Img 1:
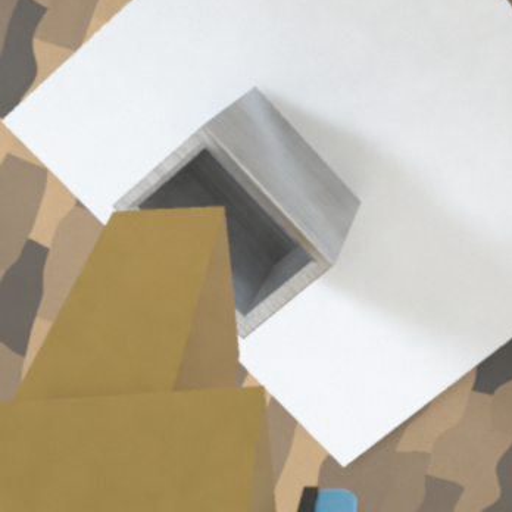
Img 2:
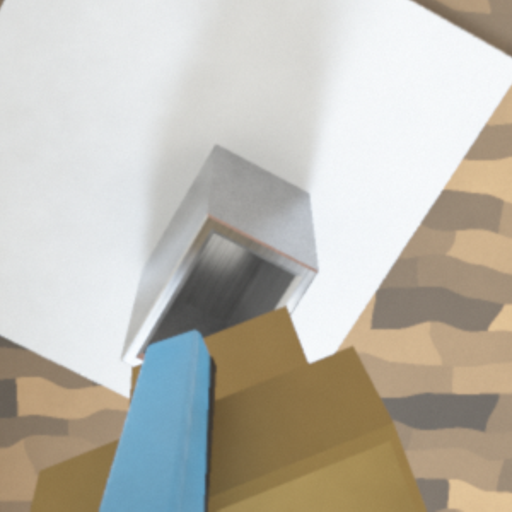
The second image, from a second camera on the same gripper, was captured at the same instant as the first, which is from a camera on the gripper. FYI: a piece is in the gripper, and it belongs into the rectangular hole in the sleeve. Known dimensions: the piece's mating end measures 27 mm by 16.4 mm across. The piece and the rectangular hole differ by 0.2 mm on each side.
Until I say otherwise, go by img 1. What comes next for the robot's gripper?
Tilt the piece's tail end 7° left and 9° up in the image, pivoting on its tip. Twist it 40° counterclockwise, as seen from its tail end. Move the piece 2.0 mm right and 1.6 mm up in the image. Then guide it straight in.
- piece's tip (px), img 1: (178,286)
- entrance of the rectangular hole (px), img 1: (223,235)
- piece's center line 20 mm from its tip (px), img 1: (154,362)
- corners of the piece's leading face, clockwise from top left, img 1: (112,211), (224,206), (239,355), (136,361)
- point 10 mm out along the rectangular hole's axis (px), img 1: (207,256)
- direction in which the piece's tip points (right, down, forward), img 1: [-0.12, -0.38, 0.92]
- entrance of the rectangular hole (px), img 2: (218,317)
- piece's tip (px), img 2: (227,380)
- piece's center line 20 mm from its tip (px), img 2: (236,433)
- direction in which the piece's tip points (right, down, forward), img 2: [-0.09, -0.11, 0.99]
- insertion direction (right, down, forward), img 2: [0.01, -0.28, 0.96]
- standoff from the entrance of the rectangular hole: 19.0 mm
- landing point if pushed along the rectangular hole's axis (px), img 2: (230,323)
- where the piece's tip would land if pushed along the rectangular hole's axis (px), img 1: (213,244)
